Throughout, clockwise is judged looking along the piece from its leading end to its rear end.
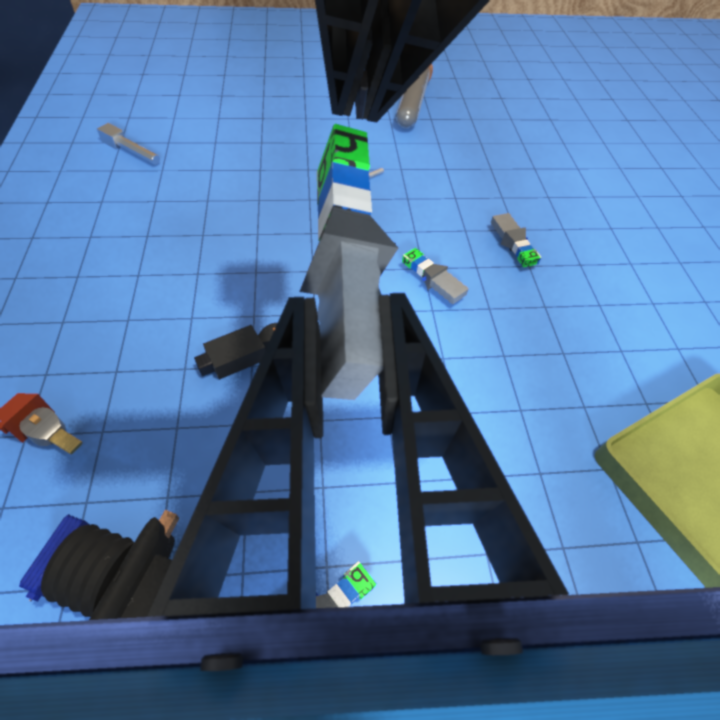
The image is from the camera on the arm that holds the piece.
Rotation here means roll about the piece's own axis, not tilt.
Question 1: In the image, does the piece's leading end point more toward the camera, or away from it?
away

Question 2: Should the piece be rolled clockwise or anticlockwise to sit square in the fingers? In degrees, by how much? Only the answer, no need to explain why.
clockwise, 19.6°

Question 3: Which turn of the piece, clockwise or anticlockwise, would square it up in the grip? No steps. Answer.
clockwise
